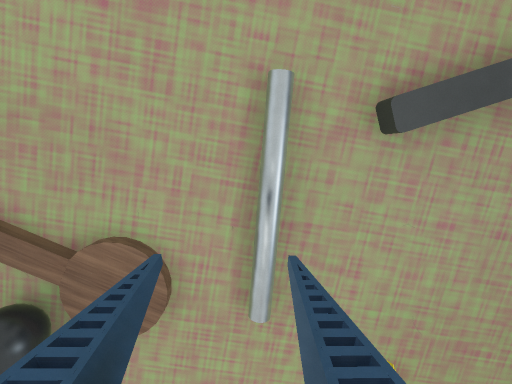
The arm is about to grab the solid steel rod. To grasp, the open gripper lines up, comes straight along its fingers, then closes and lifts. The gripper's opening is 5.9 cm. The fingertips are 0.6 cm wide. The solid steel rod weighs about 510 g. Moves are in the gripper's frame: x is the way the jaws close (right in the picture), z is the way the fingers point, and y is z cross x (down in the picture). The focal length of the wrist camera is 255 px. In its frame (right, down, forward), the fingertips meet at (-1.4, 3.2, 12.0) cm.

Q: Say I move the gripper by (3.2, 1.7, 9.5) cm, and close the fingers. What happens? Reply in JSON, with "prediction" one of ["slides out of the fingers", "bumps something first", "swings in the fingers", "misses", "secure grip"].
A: {"prediction": "secure grip"}

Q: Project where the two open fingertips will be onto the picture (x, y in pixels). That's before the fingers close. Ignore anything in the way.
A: (238, 200) and (308, 201)

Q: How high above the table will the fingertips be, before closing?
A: 0.8 cm

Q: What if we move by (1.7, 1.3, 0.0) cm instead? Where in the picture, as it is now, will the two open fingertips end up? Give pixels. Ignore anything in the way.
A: (200, 280) and (319, 280)

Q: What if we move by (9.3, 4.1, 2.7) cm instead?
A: (329, 283) and (419, 283)
